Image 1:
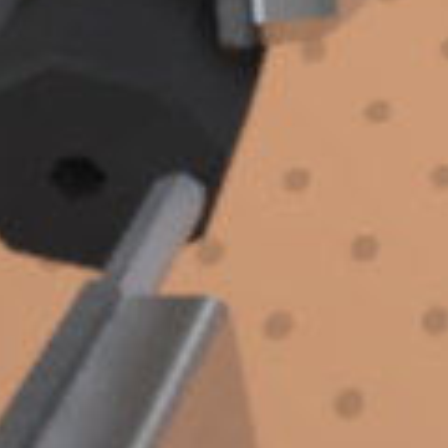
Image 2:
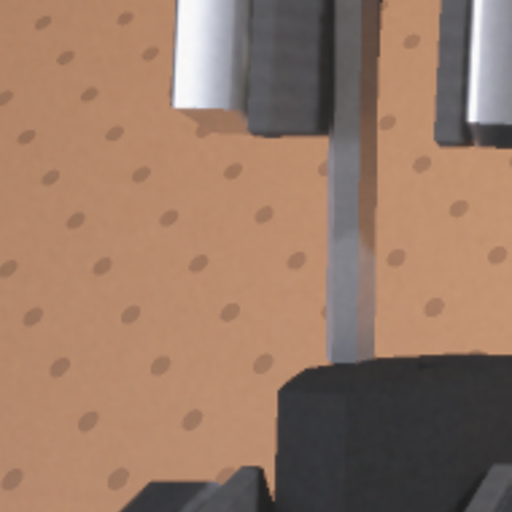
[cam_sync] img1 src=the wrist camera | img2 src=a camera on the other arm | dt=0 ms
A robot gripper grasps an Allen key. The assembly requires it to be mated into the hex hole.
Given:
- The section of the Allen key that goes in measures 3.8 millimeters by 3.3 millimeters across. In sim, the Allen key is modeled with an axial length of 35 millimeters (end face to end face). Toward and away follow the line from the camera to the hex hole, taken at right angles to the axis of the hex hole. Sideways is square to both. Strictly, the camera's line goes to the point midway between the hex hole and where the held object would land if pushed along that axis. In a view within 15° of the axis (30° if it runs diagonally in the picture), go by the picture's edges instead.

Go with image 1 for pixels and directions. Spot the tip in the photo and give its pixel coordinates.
(180, 193)
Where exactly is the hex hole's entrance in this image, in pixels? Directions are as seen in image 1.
(78, 178)
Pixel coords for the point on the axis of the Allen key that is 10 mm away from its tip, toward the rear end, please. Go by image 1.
(130, 285)
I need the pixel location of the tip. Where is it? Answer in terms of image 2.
(350, 360)
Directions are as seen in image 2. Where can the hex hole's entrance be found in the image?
(420, 366)
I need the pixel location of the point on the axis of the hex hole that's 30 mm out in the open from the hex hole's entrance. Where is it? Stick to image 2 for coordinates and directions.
(429, 9)
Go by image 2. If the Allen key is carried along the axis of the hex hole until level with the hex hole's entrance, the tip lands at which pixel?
(350, 364)
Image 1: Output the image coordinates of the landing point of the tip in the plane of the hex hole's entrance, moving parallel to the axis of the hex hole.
(181, 190)
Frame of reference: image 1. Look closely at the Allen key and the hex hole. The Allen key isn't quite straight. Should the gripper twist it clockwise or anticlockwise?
clockwise
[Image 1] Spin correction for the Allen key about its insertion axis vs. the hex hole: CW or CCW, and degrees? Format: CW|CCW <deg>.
CW 15
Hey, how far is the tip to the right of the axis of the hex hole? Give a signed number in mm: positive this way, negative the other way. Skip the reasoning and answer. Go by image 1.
6.8
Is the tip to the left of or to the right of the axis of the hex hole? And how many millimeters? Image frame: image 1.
right, 6.8 mm
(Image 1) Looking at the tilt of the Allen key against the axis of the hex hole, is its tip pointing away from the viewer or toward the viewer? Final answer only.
away
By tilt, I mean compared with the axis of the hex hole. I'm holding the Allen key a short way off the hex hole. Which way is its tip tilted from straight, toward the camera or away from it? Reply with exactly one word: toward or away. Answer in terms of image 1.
away
